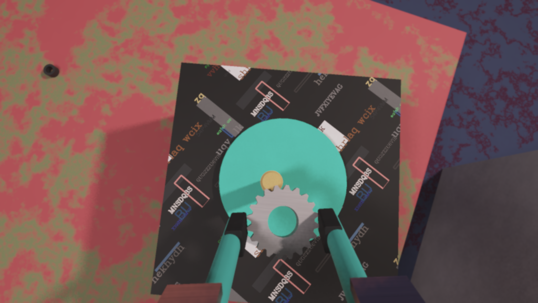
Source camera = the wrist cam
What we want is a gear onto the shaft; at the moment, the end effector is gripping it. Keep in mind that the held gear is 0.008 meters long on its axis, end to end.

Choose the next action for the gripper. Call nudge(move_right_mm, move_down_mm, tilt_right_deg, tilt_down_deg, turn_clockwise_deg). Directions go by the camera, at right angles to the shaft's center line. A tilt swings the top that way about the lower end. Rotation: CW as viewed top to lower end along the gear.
nudge(-5.9, -23.4, -4, 0, 0)
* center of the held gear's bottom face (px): (281, 220)
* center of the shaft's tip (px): (271, 181)
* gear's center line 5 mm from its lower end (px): (282, 221)
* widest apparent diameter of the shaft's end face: 18 px
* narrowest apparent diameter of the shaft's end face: 18 px
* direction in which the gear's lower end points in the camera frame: [-0.07, 0.16, 0.99]

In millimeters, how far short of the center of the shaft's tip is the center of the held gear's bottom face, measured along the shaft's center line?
Hard to tell from nearly end-on: roughly 0 to 7 mm. A look from the side would settle it.
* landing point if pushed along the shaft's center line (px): (281, 220)
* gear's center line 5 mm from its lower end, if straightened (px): (282, 221)
